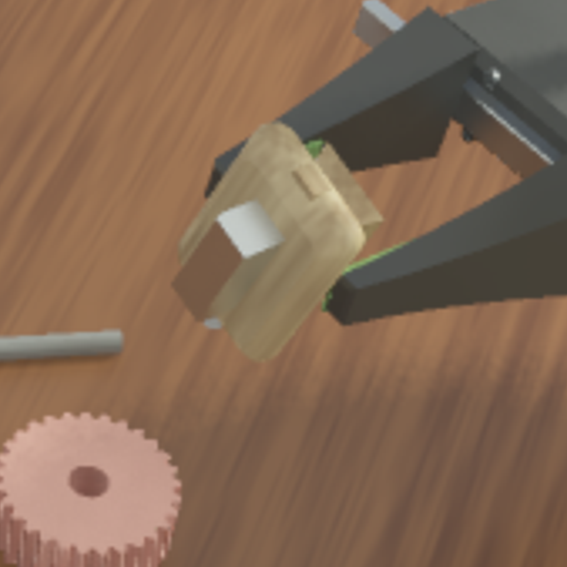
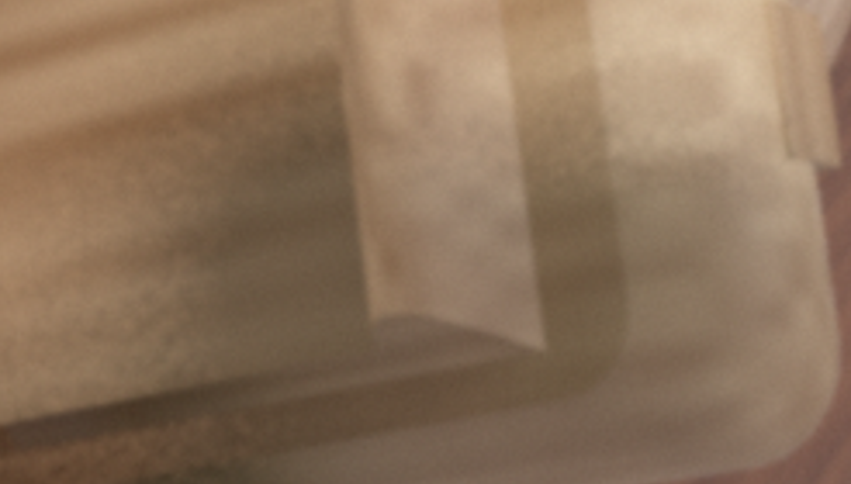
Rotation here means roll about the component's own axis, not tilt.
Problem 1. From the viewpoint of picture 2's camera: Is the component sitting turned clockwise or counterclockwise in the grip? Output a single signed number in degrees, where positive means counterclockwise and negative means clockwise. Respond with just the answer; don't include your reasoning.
16
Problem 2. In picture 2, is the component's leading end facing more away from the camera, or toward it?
away
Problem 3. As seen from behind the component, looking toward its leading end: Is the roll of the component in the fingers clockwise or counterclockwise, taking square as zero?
counterclockwise
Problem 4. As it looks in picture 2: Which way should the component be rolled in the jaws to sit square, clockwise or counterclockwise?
clockwise
